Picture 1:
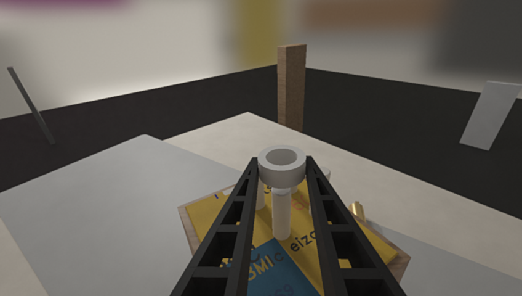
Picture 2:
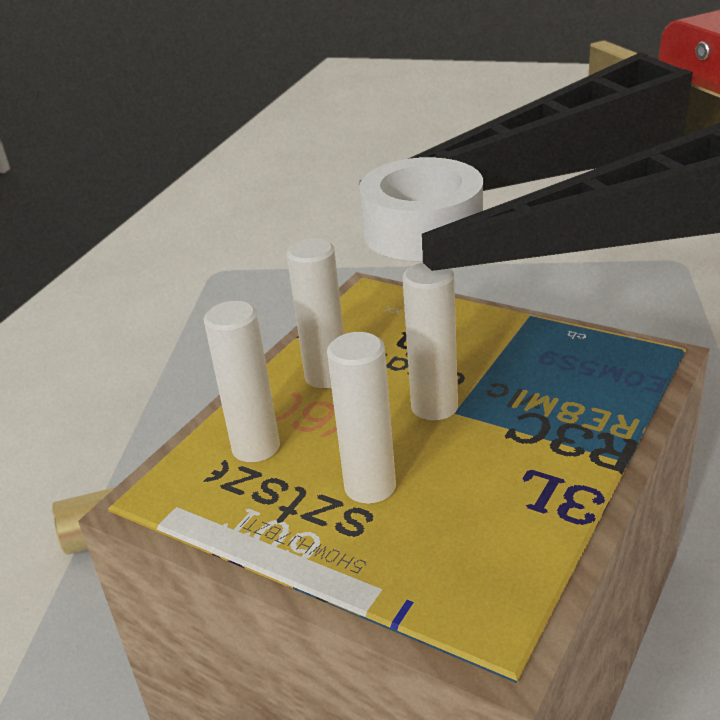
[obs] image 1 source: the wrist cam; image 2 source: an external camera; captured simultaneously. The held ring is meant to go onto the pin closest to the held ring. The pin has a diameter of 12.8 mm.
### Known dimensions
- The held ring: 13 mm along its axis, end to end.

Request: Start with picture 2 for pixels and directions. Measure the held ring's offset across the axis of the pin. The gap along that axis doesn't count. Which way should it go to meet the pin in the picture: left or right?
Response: Right
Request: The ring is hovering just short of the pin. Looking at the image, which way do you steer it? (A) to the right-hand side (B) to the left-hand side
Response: A
